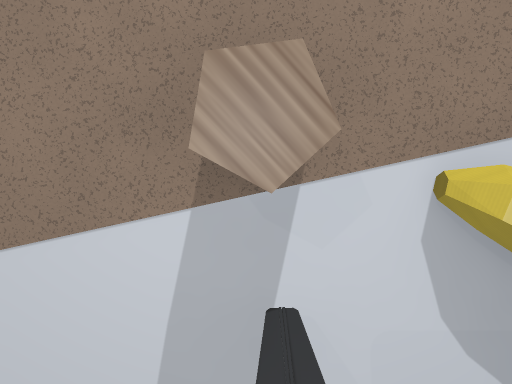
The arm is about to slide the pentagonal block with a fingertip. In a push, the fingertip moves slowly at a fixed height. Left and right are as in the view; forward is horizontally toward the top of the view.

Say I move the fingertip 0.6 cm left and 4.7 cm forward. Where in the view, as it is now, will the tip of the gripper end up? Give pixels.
[264, 164]

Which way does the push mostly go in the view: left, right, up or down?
up

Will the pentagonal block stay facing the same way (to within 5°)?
Yes.
